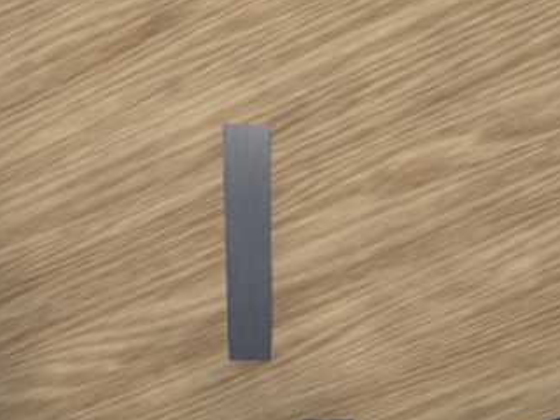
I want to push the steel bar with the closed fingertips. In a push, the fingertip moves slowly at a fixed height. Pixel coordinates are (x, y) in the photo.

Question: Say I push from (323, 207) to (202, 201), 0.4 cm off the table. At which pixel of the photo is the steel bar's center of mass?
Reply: (249, 246)

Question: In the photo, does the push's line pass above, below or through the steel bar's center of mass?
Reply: Above it

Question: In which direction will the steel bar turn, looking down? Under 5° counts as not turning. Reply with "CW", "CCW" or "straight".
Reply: CCW
